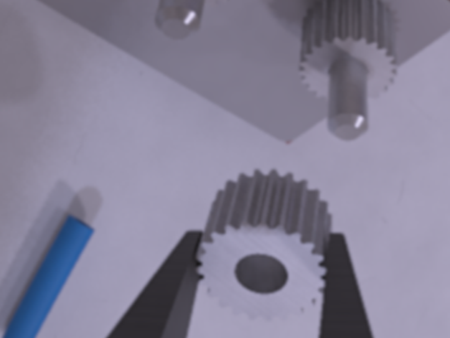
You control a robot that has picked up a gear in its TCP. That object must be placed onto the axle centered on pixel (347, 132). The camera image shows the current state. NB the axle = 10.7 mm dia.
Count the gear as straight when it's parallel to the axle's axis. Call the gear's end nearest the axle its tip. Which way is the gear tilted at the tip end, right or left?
Right
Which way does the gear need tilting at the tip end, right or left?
Left
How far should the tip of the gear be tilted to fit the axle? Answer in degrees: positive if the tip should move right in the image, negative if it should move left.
-3.0°
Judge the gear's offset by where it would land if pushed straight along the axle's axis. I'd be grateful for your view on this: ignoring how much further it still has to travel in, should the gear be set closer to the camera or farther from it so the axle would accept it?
farther
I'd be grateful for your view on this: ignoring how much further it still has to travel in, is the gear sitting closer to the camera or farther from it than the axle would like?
closer
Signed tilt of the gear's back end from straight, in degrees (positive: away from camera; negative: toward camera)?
-19.8°
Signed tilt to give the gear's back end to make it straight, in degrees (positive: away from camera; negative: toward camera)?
+19.8°
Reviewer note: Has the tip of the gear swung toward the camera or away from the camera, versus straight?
The tip has swung 19.8° away from the camera.
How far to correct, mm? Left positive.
-17.3 mm
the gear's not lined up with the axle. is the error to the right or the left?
to the left
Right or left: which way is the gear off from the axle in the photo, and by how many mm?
Left, 17.3 mm
